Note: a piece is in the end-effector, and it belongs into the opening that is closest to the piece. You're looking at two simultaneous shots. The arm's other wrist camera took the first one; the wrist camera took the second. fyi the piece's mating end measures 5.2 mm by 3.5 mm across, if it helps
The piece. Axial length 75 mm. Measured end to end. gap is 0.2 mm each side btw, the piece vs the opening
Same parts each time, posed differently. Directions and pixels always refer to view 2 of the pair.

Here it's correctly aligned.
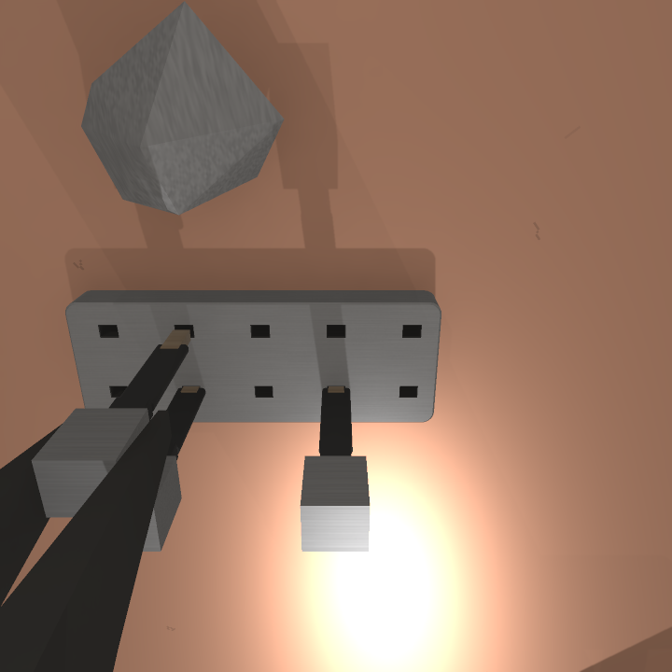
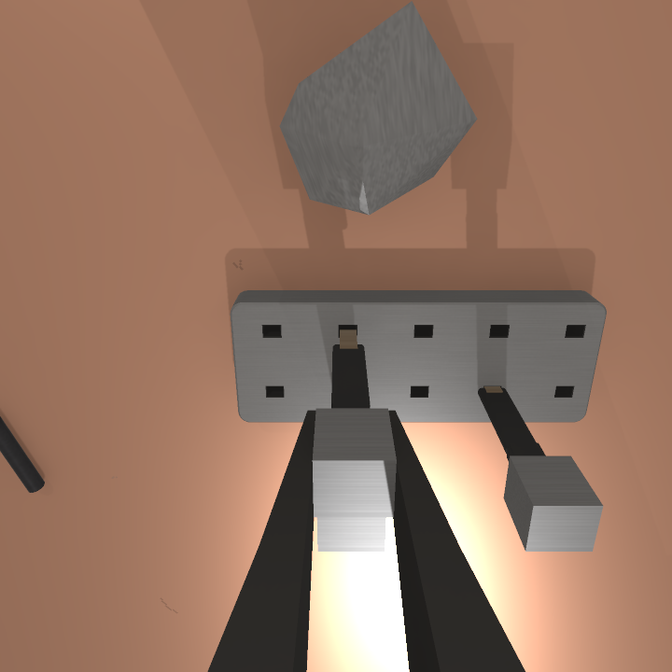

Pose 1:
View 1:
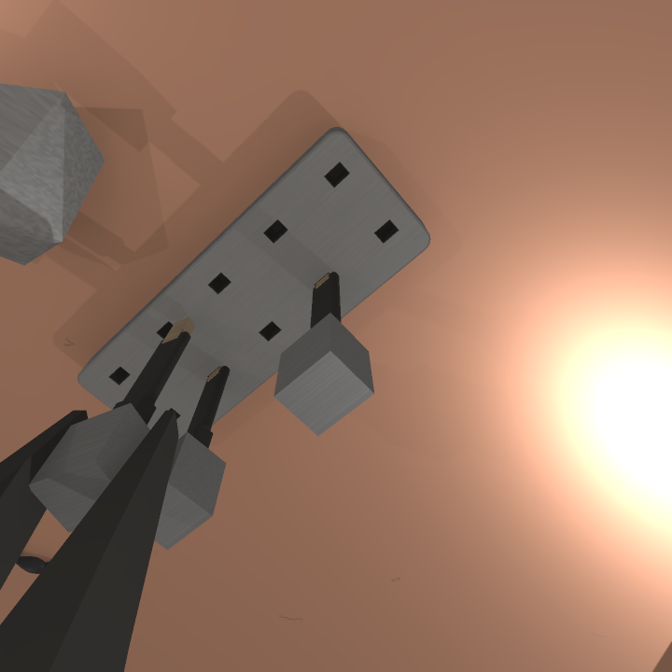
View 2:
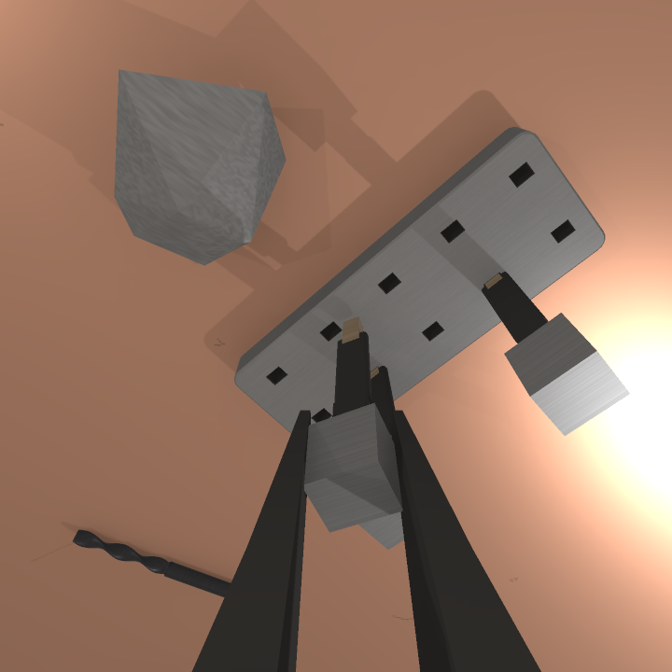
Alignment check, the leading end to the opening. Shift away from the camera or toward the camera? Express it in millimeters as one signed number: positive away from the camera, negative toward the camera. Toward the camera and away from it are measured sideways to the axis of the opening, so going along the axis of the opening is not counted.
4

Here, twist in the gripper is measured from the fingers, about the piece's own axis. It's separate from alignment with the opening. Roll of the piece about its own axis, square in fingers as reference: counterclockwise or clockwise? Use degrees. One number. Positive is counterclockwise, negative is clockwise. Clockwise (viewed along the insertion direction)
23

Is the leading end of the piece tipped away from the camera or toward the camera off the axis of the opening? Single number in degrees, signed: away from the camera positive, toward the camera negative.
-2

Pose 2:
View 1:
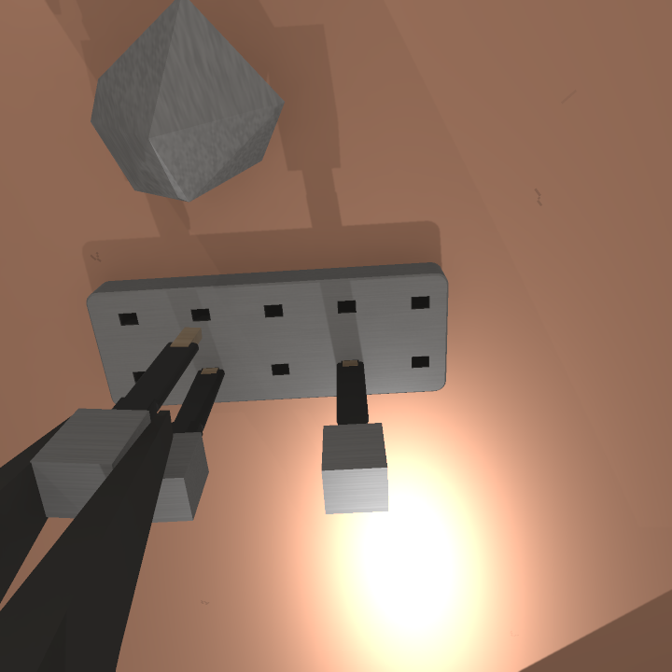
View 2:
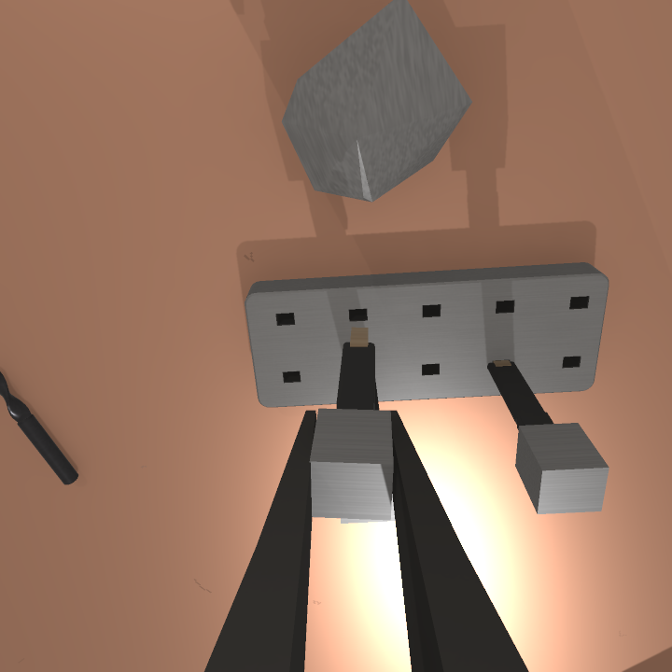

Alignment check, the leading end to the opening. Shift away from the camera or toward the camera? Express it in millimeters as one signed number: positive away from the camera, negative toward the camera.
-1

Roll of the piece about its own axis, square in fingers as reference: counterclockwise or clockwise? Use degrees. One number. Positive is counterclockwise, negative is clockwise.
0

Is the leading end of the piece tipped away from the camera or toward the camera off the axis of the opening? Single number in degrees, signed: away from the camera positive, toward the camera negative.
1

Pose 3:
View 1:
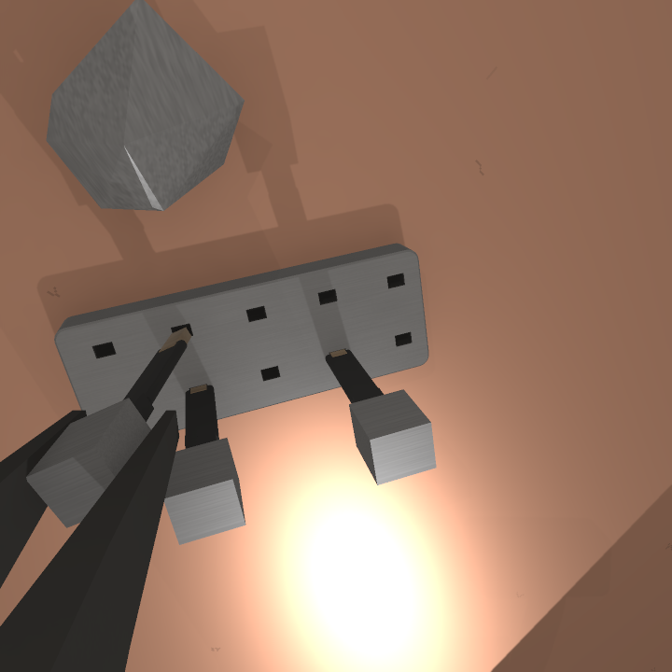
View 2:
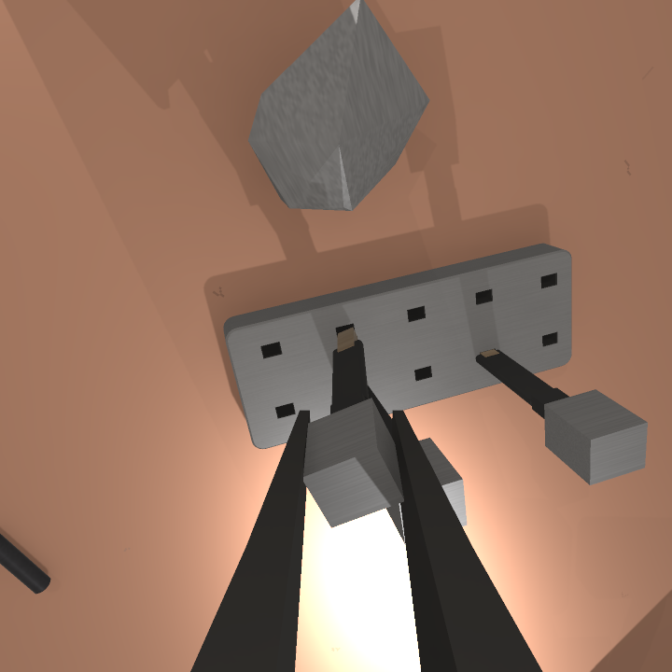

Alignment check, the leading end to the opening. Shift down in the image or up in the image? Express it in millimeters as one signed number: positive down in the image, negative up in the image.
0

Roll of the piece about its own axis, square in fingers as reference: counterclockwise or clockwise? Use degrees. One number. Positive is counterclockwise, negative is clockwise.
25

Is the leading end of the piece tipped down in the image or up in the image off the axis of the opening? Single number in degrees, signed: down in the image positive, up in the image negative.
-3

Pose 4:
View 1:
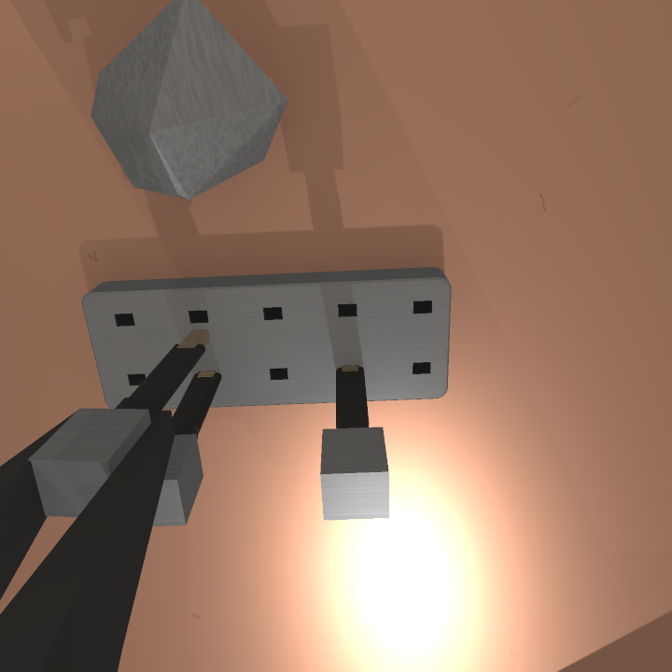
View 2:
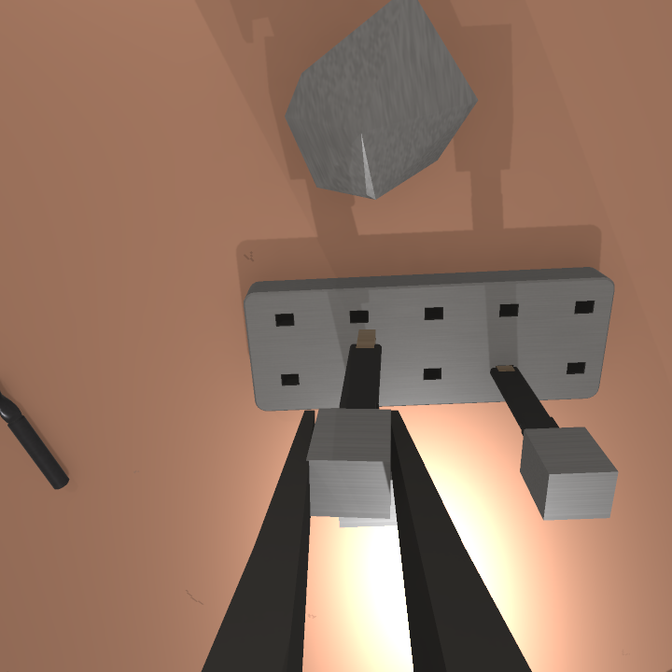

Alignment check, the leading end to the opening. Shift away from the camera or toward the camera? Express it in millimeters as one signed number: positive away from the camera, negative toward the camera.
-3

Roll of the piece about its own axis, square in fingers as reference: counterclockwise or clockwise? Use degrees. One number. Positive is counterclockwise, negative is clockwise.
2
